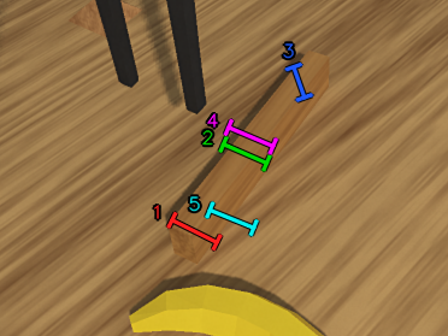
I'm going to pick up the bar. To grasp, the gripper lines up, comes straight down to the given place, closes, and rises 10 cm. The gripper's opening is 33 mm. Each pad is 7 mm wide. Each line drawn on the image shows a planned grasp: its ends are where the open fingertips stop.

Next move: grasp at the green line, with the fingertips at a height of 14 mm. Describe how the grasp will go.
It's held firmly, and lifts cleanly.
